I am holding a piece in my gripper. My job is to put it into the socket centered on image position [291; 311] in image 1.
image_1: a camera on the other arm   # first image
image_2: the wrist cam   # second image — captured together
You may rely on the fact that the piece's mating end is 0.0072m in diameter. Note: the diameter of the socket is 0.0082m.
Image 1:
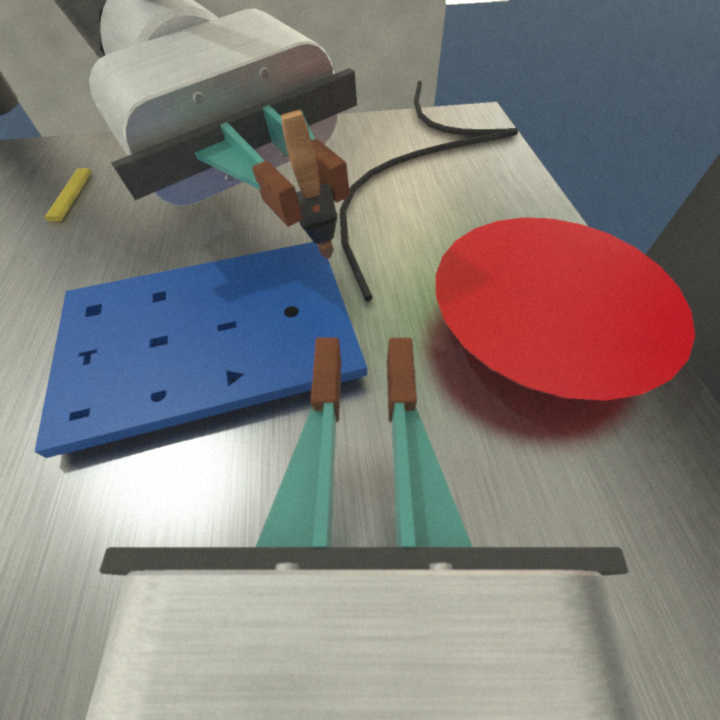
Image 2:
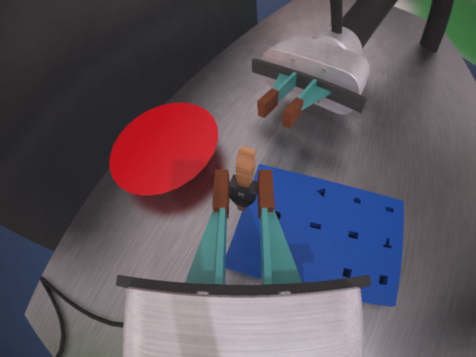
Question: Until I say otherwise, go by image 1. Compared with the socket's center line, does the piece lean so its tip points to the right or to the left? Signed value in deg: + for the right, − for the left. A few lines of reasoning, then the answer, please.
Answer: Tip at (328, 256)
50 mm back along its center line: (304, 166)
If it were straight, that would be at (317, 161)
The difference has a component of 13.3 px to the left
At about 2.44 px/mm, that's 13.3 / 2.44 = 5.5 mm
Its top leans asin(5.5 / 50) = 6° that way, so its tip points to the right
So: 6
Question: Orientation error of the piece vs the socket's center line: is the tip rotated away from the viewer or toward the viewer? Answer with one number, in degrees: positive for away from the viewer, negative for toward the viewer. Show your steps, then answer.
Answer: Tip at (328, 256)
50 mm back along its center line: (304, 166)
If it were straight, that would be at (317, 161)
The difference has a component of 3.0 px toward the viewer
At about 1.31 px/mm, that's 3.0 / 1.31 = 2.3 mm
Its top leans asin(2.3 / 50) = 3° that way, so its tip points away from the viewer
So: 3
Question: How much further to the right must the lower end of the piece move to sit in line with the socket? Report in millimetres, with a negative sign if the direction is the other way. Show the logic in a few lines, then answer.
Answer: Tip at (328, 256), socket at (291, 311)
Gap along the axis ≈ 22.7 mm
Pushed straight in, it lands at (331, 288)
Its miss has a component of 43.9 px to the right
Scale that way ≈ 1.82 px/mm
Offset = 43.9 / 1.82 = 24.1 mm
So: -24.1
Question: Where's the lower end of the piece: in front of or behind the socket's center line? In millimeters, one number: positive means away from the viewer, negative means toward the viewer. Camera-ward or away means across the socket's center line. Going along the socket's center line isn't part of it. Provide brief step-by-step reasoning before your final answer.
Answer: Image 1: tip at (328, 256), socket at (291, 311)
Image 2: tip at (241, 208), socket at (276, 215)
Let g be the gap along the axis, d the offset away from image 1's camera, and s the offset to the right in image 1
s ≈ 24.1 mm
In image 1 it looks 23.4 mm out along the axis: 0.68 g + 0.73 d - 0.06 s = 23.4
In image 2 it looks 1.4 mm out along the axis: 0.37 g - 0.91 d + 0.19 s = 1.4
Solving: g = 22.8 mm, d = 12.8 mm
So: 12.8
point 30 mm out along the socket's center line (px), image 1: (280, 269)
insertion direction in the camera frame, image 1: [0.01, 0.57, 0.82]
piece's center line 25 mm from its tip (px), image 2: (243, 193)
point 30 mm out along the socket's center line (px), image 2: (278, 200)
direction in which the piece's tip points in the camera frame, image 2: [-0.04, 0.50, 0.87]
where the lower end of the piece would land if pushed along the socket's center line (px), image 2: (243, 219)
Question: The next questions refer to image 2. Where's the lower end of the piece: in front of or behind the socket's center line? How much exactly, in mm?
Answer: 2.5 mm in front
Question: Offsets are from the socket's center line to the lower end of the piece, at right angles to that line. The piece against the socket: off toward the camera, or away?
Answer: toward the camera
